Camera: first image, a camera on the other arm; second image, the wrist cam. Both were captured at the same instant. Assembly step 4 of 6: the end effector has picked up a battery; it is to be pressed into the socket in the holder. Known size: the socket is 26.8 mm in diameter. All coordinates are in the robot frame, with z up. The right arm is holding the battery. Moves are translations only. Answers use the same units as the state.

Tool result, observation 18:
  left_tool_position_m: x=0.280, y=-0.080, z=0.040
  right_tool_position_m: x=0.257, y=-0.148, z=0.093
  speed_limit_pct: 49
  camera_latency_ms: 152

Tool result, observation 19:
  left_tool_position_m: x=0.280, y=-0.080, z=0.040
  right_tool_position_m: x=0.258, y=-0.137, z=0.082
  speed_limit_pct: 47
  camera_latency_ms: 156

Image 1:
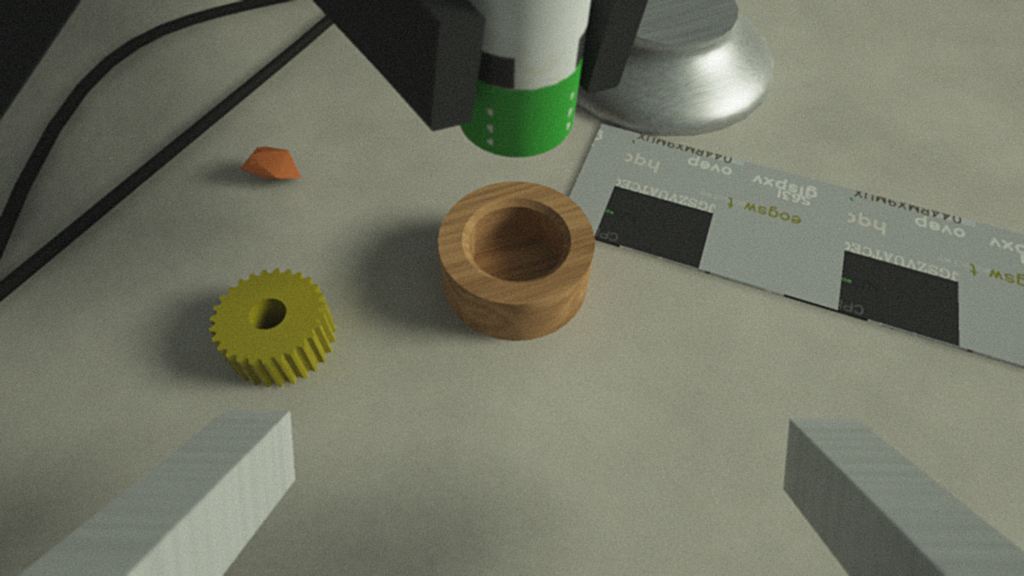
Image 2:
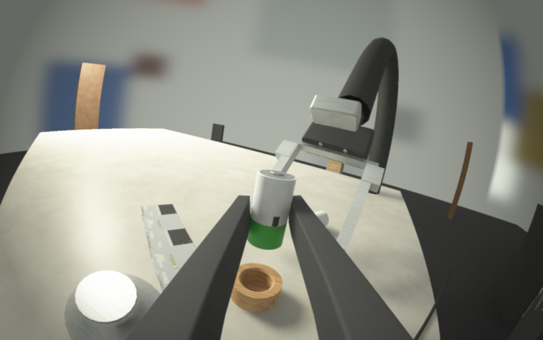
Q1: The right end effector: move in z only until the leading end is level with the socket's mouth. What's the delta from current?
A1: x=0.000, y=0.000, z=-0.042
